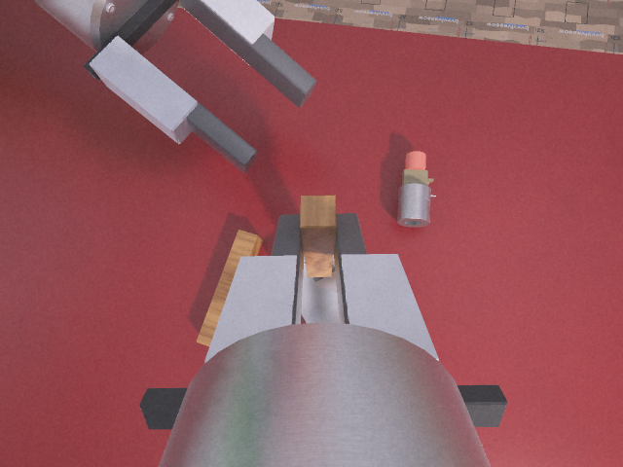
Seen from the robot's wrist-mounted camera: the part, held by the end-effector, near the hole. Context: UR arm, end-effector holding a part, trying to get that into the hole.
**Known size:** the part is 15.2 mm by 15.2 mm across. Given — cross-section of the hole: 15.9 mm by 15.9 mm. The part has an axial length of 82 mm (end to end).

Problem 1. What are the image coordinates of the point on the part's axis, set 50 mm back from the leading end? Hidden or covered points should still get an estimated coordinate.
[318, 237]
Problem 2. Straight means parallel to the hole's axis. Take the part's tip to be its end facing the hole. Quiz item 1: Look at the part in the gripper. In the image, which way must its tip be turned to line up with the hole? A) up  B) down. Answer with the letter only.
A
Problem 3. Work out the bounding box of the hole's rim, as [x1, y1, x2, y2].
[303, 250, 336, 282]
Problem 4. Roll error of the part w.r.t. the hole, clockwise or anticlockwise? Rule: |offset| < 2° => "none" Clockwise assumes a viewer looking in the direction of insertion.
Clockwise
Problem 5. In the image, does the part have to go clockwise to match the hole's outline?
No.
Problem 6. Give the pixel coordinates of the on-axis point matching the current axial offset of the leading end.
[318, 263]
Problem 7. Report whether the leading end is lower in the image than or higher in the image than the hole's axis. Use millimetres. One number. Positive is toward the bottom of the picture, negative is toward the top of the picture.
1.6
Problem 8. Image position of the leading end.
[319, 265]
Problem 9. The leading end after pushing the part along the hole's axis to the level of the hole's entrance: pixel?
[320, 268]
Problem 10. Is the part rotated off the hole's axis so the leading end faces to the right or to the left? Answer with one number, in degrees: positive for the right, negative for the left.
-5
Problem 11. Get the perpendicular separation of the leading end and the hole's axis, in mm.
1.6 mm
